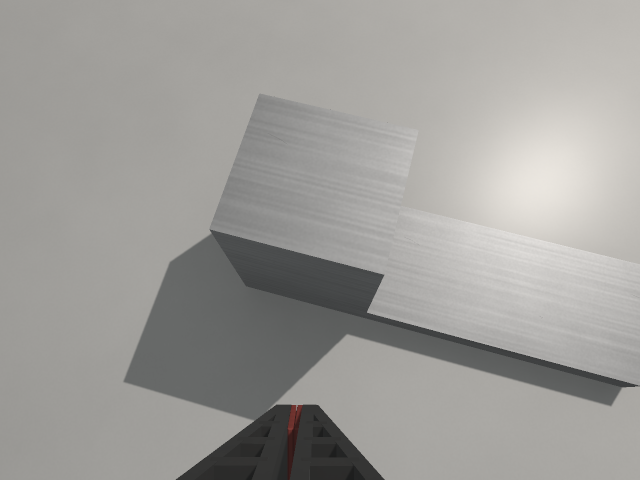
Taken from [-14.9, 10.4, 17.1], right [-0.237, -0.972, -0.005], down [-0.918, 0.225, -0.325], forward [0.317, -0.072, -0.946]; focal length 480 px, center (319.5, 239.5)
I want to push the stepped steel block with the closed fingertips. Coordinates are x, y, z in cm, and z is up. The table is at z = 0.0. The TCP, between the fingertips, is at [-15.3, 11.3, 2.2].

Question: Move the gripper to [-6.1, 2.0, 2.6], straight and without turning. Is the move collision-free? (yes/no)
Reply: no

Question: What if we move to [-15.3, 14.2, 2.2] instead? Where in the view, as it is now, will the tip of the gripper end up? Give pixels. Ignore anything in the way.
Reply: [195, 456]

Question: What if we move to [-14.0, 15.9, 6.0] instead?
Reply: [62, 426]

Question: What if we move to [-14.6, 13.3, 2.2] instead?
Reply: [224, 420]
